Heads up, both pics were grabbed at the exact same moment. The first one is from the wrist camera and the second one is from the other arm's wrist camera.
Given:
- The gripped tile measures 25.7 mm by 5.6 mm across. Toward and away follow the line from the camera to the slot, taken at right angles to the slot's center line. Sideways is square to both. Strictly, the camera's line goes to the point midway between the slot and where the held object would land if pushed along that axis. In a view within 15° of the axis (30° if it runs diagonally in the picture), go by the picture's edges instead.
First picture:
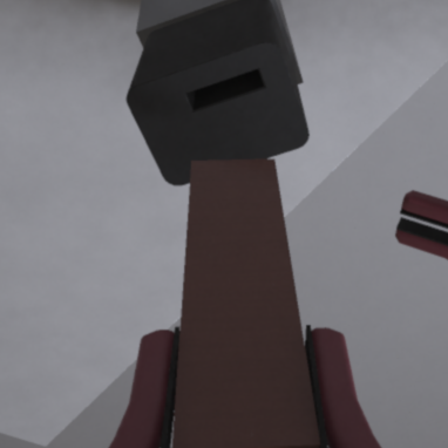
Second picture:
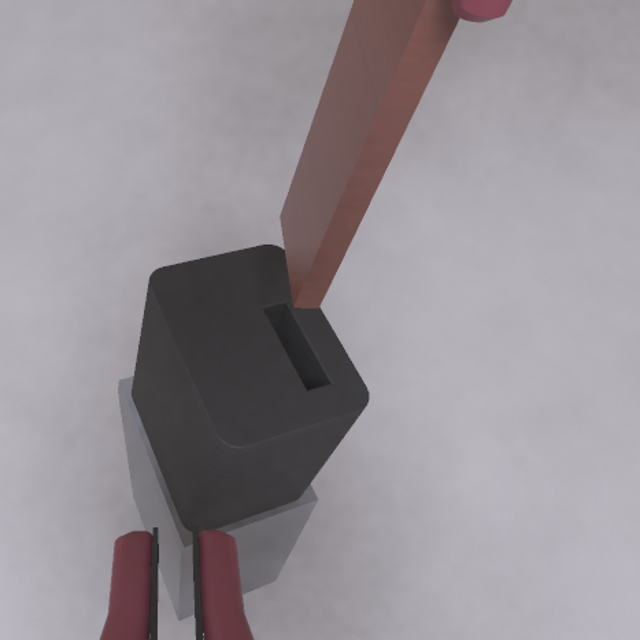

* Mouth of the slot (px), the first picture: (225, 90)
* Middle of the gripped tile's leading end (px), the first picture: (233, 167)
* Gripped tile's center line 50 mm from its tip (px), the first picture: (238, 273)
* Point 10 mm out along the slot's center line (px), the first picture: (224, 102)
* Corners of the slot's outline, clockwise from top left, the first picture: (185, 93), (258, 69), (264, 87), (193, 111)
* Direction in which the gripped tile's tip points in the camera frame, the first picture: [-0.04, -0.49, 0.87]
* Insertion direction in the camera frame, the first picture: [-0.02, -0.48, 0.88]
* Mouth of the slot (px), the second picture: (296, 343)
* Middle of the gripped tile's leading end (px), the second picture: (298, 261)
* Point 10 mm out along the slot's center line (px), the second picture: (306, 322)
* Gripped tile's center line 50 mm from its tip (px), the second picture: (375, 71)
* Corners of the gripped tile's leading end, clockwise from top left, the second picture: (279, 217), (303, 218), (318, 309), (293, 308)
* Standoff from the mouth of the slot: 37.0 mm
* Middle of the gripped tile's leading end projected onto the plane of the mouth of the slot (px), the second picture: (261, 350)
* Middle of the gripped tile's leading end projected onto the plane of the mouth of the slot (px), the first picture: (232, 116)

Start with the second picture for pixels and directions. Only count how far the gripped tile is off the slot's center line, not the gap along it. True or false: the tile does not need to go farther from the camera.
False

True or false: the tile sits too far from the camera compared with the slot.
False

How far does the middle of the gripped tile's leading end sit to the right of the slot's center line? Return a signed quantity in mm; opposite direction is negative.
-7.8

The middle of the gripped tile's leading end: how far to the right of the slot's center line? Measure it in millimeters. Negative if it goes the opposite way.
-7.8

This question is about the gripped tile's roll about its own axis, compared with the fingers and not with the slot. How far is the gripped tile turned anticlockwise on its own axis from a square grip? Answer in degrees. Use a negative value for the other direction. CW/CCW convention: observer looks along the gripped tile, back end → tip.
0

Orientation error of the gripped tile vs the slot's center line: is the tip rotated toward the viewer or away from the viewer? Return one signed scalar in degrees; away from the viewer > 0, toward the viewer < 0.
1

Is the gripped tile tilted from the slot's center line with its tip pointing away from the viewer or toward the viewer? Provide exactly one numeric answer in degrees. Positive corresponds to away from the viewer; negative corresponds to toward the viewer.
1

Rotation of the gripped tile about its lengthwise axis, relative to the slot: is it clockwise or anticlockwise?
Clockwise

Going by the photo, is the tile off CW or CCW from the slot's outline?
It's off 19° CW.

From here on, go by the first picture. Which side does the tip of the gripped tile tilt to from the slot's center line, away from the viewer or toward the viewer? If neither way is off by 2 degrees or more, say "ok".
ok

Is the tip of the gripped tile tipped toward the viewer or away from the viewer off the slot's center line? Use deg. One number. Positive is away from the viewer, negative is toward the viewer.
-1
